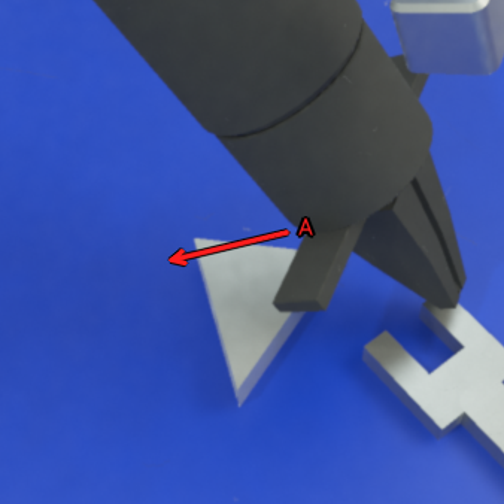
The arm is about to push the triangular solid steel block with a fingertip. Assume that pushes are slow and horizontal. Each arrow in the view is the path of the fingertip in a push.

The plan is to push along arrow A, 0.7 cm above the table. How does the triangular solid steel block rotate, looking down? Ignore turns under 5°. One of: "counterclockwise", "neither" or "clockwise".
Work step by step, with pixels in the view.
The push goes from (286, 232) to (171, 260).
In the view, it goes mostly left.
The center of mass is at (255, 301).
The push's line passes above the center of mass.
Pushing left, above the center of mass, turns it counterclockwise.
Answer: counterclockwise
